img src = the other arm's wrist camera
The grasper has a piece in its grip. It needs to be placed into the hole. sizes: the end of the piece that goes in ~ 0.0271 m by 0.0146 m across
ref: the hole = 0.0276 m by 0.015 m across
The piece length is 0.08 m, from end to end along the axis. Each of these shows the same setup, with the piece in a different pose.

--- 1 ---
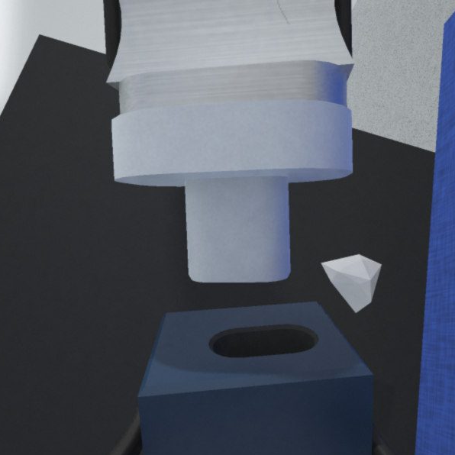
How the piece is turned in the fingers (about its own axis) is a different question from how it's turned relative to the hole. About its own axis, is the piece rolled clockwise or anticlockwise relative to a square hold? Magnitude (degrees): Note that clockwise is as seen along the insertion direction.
12 degrees clockwise
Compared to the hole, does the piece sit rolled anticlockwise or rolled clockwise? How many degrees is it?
12 degrees clockwise
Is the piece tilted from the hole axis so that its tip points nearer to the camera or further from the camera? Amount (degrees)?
7 degrees nearer
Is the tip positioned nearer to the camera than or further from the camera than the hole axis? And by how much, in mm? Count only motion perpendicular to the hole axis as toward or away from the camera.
2 mm further

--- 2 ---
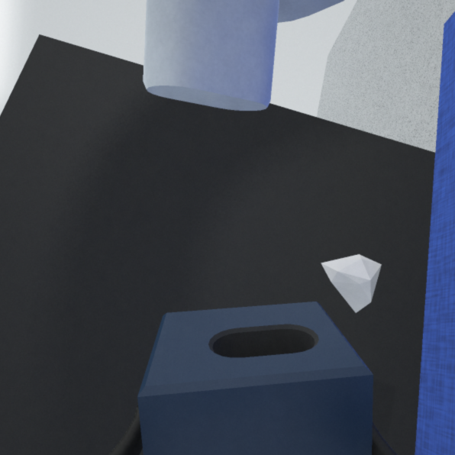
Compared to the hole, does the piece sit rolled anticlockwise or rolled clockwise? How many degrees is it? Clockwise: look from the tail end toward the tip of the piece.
28 degrees anticlockwise
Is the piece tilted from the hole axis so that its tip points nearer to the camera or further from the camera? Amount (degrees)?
2 degrees nearer
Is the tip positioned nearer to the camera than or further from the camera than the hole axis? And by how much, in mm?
14 mm nearer

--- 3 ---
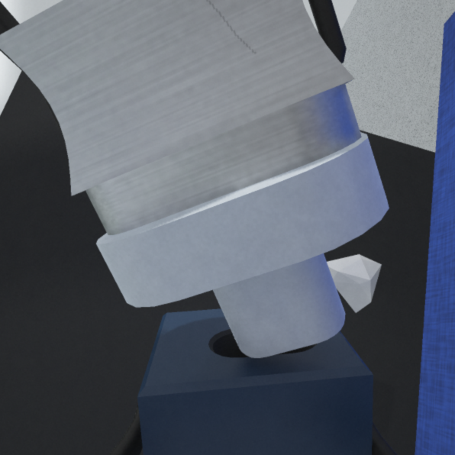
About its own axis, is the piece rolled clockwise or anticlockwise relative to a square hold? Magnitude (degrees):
0 degrees
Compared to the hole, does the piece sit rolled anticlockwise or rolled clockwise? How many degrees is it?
14 degrees clockwise
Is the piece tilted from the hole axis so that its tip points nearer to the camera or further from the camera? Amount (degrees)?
5 degrees further
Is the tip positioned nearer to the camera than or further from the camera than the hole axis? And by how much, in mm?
8 mm nearer

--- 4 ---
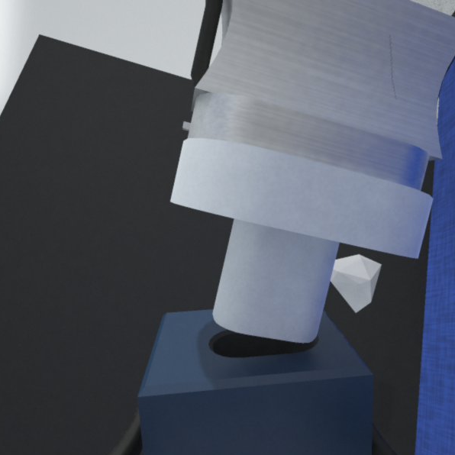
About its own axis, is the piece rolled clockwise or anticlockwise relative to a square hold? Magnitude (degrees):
0 degrees
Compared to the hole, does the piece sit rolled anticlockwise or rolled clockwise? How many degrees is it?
5 degrees anticlockwise
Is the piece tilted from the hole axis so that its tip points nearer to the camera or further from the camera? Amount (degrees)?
8 degrees nearer
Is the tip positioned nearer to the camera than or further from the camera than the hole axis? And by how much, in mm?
6 mm nearer

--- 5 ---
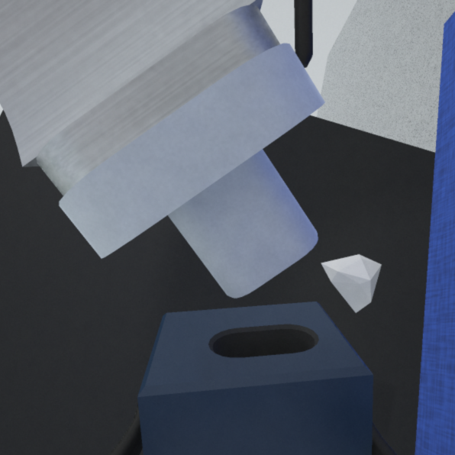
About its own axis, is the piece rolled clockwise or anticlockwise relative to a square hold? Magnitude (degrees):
12 degrees anticlockwise
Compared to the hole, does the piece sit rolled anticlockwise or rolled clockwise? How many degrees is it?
1 degree clockwise
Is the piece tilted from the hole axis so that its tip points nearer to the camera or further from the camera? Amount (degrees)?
4 degrees further
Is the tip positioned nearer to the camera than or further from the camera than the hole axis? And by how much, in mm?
4 mm nearer
